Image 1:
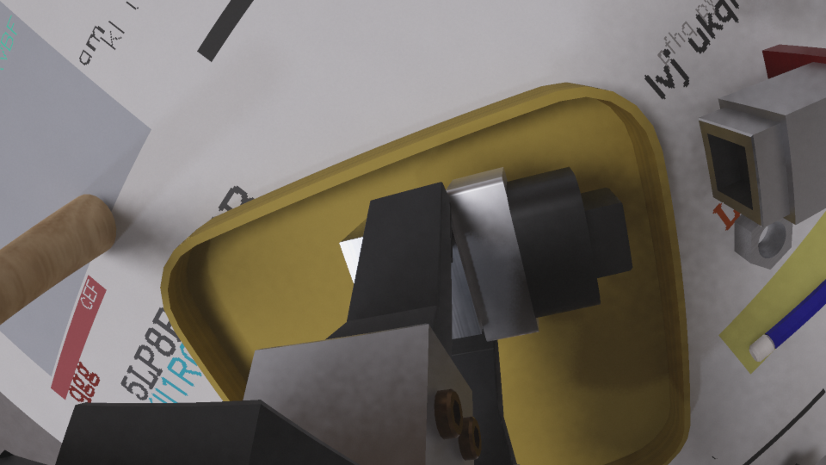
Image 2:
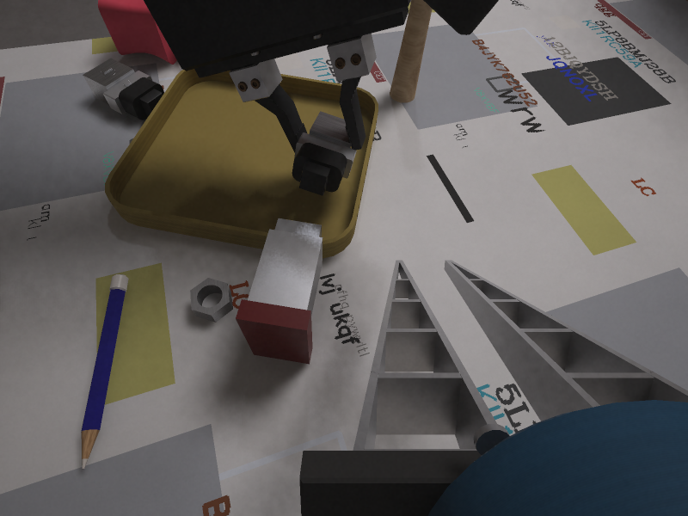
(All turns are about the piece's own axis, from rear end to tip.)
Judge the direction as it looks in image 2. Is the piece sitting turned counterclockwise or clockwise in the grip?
Clockwise
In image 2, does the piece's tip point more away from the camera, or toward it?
Toward
